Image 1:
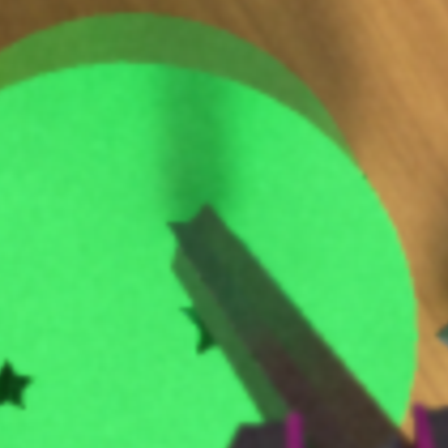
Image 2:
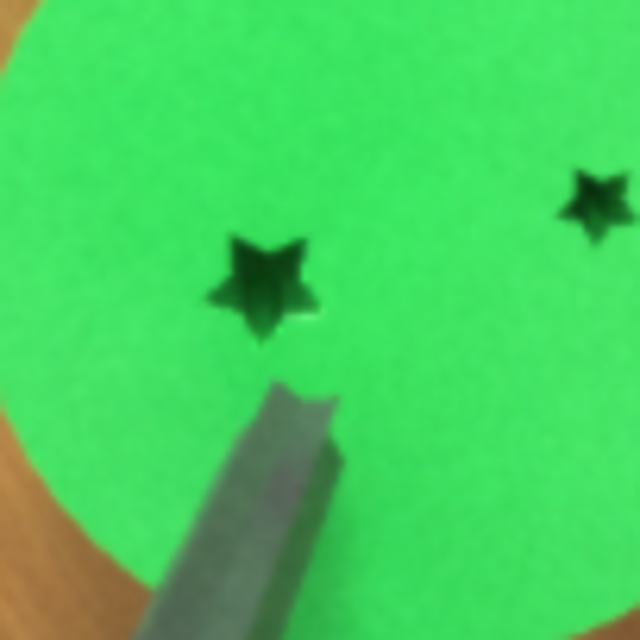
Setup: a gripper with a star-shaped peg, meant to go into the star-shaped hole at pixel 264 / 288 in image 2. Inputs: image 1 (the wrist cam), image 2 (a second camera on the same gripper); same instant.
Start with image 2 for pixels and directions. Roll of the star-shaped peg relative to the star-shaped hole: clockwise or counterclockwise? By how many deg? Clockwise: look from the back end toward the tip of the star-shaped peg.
clockwise, 11 deg
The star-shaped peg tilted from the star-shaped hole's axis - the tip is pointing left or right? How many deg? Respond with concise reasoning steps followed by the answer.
Tip at (296, 427)
50 mm back along its center line: (209, 626)
If it were straight, that would be at (309, 617)
The difference has a component of 100.8 px left
At about 12.94 px/mm, that's 100.8 / 12.94 = 7.8 mm
Its back end leans asin(7.8 / 50) = 9° that way, so its tip points right
Answer: right, 9 deg
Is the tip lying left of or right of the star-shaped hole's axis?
right
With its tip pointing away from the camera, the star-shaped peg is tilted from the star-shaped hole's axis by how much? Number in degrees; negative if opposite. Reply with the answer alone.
-1
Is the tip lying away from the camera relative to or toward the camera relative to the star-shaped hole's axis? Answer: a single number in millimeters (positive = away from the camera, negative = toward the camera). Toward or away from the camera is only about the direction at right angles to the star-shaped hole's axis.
13.9
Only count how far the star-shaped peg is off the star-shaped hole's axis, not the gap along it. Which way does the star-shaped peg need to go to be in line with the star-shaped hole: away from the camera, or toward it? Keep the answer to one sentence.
It needs to go toward the camera.
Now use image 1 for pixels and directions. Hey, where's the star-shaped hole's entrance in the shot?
(222, 321)
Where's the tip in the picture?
(198, 238)
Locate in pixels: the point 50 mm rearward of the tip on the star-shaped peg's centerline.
(277, 348)
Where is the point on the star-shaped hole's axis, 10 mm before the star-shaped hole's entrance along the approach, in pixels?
(225, 345)
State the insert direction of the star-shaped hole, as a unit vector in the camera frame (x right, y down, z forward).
[-0.12, -0.18, 0.98]
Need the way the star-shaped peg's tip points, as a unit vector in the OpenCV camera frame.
[-0.27, -0.15, 0.95]
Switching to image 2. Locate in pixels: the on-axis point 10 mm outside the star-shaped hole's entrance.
(265, 312)
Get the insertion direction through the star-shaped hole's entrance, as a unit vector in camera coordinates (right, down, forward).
[0.08, -0.22, 0.97]
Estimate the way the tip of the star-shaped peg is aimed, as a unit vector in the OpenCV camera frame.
[0.24, -0.24, 0.94]
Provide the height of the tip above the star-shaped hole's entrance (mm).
2.1 mm
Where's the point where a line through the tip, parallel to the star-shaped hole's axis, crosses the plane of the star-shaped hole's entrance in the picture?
(296, 421)
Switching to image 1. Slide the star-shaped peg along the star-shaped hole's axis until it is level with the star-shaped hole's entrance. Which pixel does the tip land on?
(197, 234)
